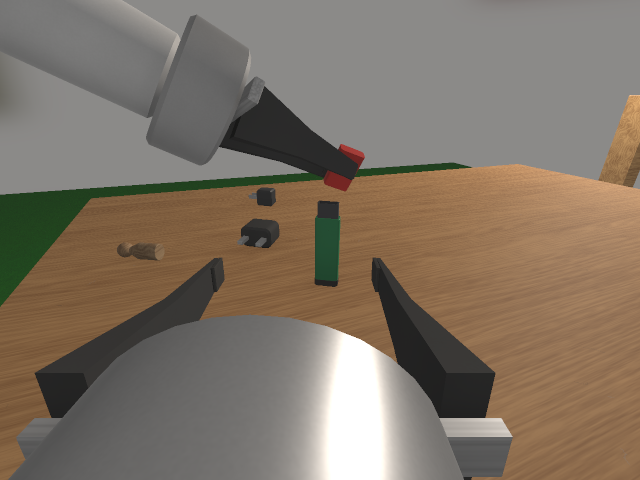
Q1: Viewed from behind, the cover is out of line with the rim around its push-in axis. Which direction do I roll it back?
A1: Clockwise
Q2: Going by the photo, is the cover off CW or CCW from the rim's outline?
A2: It's off 17° CCW.
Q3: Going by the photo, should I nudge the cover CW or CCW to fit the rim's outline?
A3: Nudge it 17° CW.
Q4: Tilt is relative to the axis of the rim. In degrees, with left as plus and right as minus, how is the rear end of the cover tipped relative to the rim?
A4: -23°
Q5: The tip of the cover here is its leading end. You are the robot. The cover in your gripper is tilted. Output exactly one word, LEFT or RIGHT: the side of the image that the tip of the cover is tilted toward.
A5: LEFT
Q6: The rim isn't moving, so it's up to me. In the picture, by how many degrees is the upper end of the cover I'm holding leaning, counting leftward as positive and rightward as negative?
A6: -23°
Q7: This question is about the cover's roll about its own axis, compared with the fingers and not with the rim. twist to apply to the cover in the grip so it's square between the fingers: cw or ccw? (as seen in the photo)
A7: ccw
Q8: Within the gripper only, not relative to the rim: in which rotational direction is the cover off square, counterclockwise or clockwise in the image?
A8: Clockwise
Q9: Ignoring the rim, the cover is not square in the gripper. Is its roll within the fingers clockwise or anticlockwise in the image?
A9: Clockwise
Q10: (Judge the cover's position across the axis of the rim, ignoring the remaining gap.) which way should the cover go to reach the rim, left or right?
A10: left
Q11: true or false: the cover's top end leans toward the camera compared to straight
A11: true
